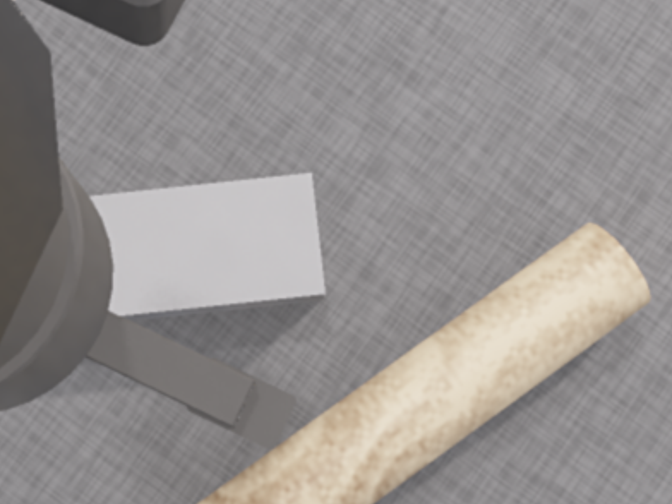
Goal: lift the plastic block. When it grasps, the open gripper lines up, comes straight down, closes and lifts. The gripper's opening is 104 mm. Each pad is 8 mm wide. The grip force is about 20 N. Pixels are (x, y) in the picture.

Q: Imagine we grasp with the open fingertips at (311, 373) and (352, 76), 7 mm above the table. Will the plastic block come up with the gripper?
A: No
